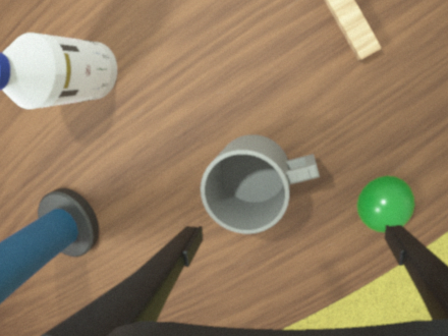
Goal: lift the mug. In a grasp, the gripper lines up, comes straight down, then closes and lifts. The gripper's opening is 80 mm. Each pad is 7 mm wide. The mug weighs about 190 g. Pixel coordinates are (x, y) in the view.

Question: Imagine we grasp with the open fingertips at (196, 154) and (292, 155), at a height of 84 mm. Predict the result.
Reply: The fingers miss it, and close on air.
